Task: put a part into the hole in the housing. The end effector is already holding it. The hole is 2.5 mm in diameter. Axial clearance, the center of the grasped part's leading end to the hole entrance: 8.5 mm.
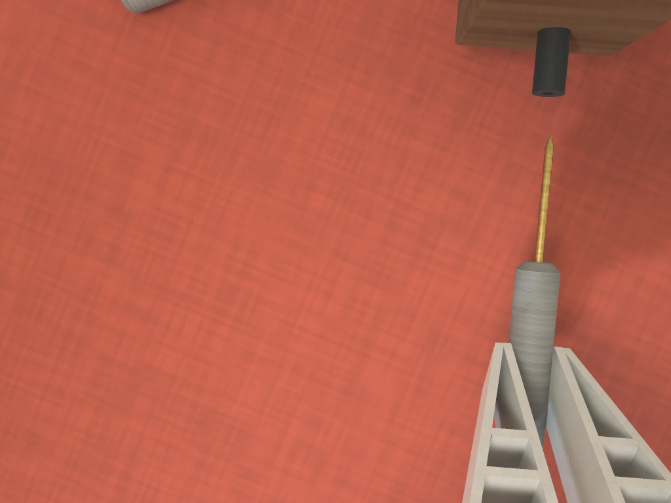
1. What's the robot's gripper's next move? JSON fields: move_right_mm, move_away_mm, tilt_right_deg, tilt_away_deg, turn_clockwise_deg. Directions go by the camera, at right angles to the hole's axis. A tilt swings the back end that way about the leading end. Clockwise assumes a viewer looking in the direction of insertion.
{"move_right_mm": -1.4, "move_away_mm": -4.6, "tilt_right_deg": 0, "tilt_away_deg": 0, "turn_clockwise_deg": 0}
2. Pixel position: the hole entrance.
(548, 93)
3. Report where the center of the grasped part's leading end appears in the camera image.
(550, 134)
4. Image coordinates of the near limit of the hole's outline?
(548, 92)
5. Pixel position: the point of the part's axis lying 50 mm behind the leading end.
(530, 346)
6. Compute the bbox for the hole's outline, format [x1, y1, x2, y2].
[542, 92, 554, 94]
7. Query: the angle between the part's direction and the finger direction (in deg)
59.3°
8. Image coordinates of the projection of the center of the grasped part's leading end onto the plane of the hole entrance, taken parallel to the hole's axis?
(554, 98)
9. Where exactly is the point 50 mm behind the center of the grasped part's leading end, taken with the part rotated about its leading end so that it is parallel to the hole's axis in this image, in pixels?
(530, 346)
